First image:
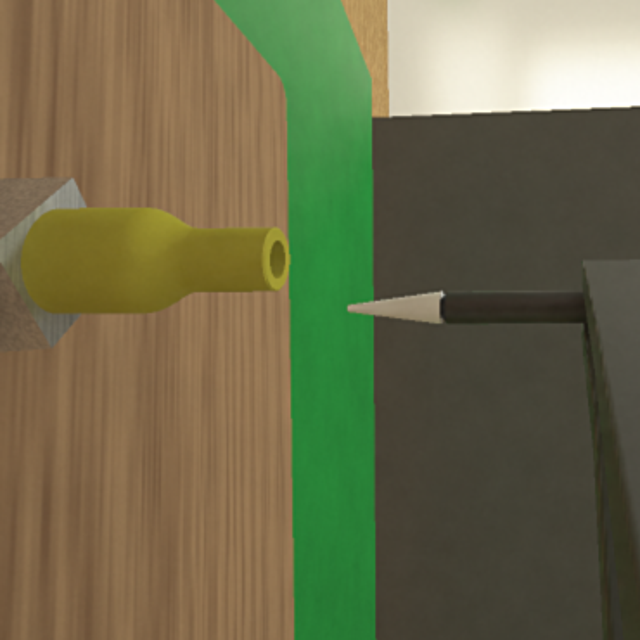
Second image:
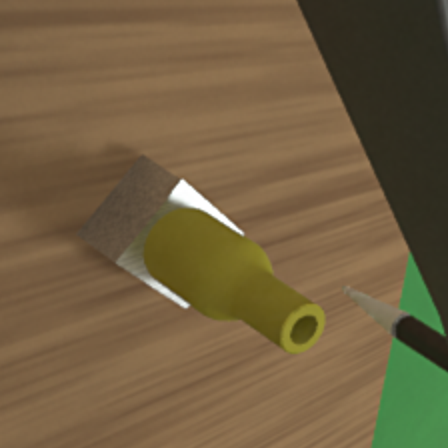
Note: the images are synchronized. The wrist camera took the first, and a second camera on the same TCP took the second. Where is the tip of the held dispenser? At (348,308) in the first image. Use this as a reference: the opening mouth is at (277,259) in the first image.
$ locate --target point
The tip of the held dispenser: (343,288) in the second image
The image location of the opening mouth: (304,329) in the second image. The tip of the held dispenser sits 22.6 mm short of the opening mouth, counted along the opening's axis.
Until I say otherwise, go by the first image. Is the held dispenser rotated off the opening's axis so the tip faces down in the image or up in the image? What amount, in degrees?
0°
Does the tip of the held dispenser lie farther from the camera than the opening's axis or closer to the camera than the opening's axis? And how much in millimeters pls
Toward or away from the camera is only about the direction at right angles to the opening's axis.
27.1 mm closer
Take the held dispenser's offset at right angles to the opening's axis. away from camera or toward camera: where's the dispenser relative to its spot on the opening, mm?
toward camera, 27.1 mm
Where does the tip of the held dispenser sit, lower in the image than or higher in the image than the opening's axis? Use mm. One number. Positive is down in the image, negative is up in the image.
9.0
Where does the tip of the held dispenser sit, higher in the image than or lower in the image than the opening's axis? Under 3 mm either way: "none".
Lower
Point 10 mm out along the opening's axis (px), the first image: (326,259)
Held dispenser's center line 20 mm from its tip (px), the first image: (471,307)
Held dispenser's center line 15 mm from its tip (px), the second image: (400,324)
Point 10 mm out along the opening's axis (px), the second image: (334,350)
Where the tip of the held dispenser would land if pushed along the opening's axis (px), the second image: (264,237)
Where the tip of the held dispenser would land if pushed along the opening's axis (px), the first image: (209,309)
